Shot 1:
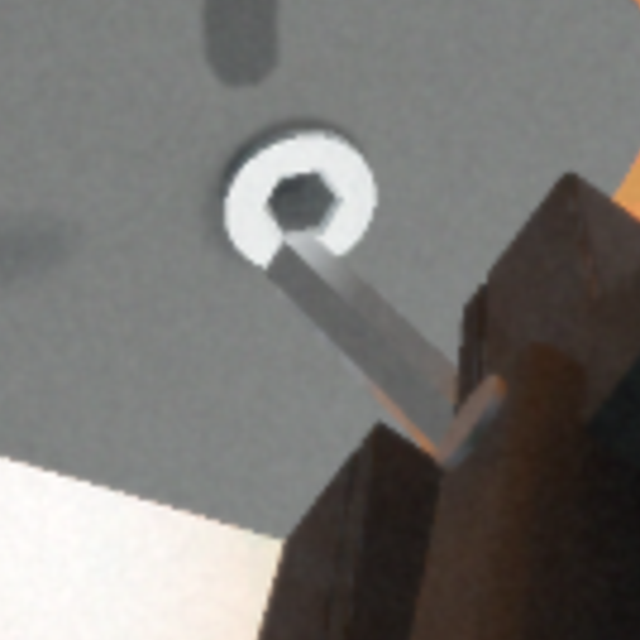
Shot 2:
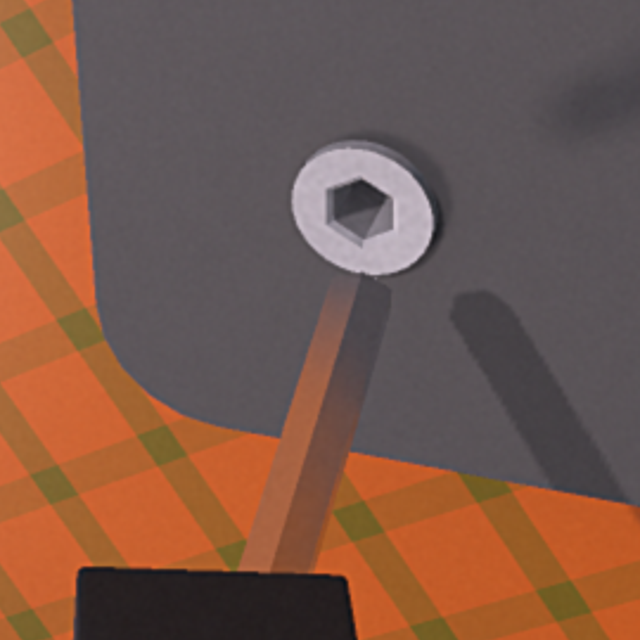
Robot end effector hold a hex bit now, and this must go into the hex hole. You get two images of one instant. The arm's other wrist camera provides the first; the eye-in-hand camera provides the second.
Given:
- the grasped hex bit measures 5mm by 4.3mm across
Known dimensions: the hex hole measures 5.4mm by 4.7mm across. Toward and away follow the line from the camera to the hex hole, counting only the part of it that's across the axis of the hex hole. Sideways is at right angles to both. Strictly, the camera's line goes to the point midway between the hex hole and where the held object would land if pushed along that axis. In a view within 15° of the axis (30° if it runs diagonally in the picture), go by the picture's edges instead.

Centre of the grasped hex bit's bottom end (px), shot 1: (297, 267)
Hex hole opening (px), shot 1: (300, 205)
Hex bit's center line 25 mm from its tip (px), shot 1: (420, 388)
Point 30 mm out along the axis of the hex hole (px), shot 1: (414, 438)
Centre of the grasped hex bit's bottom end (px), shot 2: (362, 292)
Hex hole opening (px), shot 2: (361, 212)
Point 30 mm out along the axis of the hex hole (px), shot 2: (230, 447)
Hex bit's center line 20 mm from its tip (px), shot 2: (293, 514)
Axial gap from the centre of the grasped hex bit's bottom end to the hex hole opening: 10.5 mm
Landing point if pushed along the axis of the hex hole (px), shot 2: (401, 217)
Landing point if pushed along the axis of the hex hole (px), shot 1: (262, 192)
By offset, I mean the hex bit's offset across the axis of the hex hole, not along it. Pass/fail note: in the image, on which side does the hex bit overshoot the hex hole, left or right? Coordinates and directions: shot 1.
Left
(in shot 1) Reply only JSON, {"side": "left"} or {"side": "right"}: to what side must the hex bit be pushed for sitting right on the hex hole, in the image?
{"side": "right"}
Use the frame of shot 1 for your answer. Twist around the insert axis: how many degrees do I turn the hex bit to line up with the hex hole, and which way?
7°, counterclockwise
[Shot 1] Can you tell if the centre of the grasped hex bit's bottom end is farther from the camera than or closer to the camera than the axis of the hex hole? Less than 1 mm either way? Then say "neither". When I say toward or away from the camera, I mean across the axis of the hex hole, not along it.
Closer
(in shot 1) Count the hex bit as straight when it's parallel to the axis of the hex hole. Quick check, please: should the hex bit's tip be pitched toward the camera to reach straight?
Yes
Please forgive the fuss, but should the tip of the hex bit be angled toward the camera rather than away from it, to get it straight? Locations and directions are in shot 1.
Yes
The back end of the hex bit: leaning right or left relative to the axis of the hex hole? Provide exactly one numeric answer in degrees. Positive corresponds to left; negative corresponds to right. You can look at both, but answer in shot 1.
-8
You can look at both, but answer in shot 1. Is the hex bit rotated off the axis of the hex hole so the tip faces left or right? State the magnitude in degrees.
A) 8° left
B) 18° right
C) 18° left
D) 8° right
A
